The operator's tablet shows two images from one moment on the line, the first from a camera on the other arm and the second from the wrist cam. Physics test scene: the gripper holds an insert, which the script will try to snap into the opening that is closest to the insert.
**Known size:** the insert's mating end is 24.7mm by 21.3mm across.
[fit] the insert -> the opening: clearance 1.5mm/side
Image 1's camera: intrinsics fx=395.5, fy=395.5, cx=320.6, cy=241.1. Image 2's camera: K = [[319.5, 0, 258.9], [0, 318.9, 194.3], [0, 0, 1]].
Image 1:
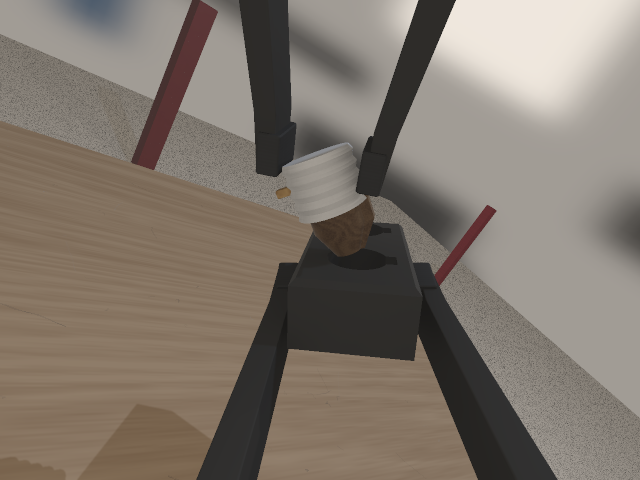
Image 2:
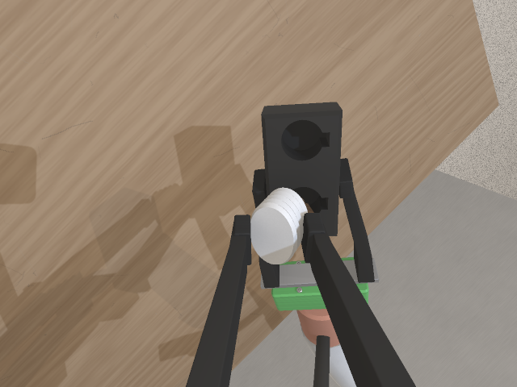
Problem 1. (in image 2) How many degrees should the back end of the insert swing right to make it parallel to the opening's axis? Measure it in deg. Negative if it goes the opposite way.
21.4
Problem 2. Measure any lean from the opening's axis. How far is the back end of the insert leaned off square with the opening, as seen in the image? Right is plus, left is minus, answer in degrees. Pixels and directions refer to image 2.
-21.4°
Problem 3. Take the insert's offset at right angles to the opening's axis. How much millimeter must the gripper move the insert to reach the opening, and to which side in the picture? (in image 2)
3.5 mm to the right
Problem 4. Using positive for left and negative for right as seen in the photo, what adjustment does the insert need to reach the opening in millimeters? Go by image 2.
-3.5 mm
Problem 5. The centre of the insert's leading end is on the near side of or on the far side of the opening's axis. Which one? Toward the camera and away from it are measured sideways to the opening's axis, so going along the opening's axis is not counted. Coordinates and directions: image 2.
Near side
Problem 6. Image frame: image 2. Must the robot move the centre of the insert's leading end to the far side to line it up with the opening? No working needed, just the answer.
Yes
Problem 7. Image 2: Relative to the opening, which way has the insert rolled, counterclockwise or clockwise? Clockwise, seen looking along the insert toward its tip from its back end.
Clockwise
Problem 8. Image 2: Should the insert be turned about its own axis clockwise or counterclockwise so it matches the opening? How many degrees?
3.6 deg counterclockwise
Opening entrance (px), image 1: (357, 258)
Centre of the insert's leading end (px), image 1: (348, 250)
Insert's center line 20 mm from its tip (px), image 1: (332, 204)
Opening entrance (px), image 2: (303, 204)
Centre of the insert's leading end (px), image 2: (297, 203)
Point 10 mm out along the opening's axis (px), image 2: (303, 212)
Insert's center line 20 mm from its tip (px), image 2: (285, 218)
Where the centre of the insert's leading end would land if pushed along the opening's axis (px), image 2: (297, 201)
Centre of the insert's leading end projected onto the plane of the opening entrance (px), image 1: (348, 255)
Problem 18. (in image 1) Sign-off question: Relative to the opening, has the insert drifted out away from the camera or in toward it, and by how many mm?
Out away from the camera, 2.0 mm
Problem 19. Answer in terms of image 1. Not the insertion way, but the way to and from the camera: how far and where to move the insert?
2.0 mm closer to the camera
